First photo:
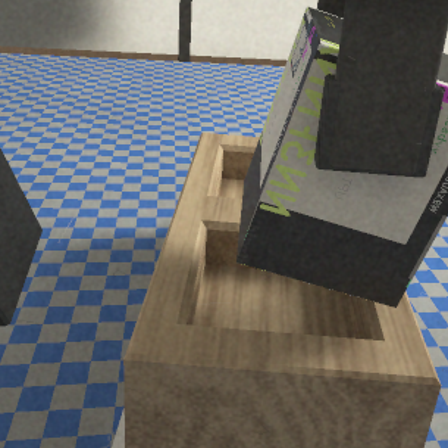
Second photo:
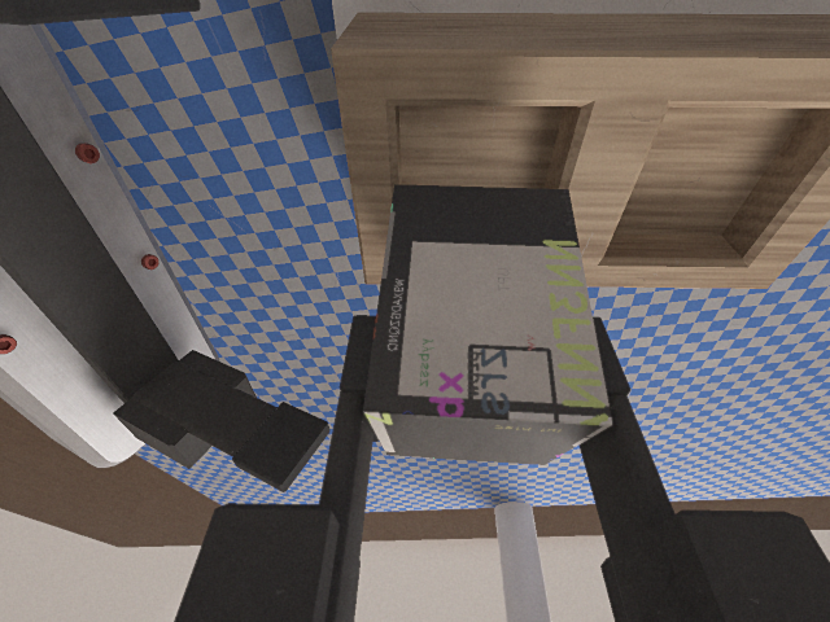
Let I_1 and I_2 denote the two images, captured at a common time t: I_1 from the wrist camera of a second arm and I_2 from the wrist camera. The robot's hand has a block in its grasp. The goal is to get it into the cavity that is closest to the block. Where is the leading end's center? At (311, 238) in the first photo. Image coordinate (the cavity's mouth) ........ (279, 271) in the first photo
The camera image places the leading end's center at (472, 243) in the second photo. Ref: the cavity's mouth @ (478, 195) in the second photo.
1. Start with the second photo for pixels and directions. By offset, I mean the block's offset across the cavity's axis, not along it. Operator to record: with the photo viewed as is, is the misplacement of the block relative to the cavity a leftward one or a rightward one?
Leftward
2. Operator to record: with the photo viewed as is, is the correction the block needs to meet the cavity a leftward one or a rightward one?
Rightward
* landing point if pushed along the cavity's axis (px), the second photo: (469, 218)
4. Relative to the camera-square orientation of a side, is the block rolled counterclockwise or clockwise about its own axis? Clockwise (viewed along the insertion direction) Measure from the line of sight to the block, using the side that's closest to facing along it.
clockwise
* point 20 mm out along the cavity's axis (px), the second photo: (485, 237)
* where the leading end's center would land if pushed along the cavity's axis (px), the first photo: (305, 277)
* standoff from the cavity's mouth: 12.5 mm
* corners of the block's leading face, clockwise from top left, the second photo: (394, 183), (568, 188), (528, 287), (404, 282)
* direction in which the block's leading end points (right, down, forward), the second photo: [0.06, -0.87, 0.49]
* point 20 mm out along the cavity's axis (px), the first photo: (286, 206)
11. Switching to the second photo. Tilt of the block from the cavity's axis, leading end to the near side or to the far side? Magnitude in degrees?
13° to the near side
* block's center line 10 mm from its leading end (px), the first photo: (325, 206)
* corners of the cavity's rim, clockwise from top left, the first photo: (206, 223), (349, 235), (374, 334), (186, 318)
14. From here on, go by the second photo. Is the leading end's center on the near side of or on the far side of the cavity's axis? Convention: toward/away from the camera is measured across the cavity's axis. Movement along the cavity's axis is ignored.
far side
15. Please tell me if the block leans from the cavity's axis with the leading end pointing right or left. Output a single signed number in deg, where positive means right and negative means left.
+5
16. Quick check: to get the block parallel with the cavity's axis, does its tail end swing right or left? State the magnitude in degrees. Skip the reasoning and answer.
5° right
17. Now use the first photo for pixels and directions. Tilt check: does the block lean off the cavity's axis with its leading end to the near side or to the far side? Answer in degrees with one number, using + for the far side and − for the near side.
+1
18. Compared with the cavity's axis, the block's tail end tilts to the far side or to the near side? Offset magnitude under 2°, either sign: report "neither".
neither
